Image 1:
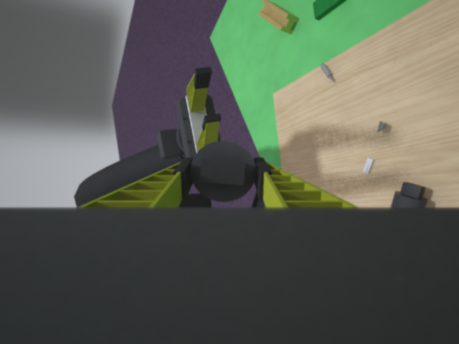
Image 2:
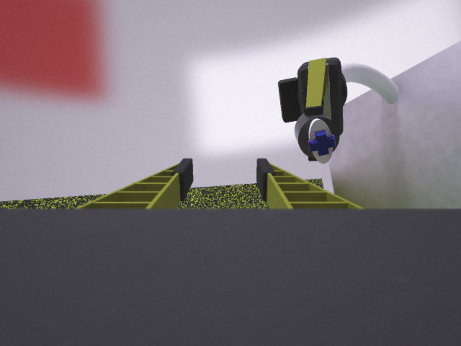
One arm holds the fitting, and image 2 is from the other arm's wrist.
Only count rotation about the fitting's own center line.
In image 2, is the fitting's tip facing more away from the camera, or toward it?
Toward
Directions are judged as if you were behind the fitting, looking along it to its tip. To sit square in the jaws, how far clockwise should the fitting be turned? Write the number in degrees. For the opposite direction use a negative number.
-5
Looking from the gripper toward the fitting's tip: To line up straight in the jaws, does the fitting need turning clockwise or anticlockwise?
Anticlockwise
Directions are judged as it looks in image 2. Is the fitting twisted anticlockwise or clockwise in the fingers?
Anticlockwise
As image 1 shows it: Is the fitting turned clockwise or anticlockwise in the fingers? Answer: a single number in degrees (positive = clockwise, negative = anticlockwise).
5
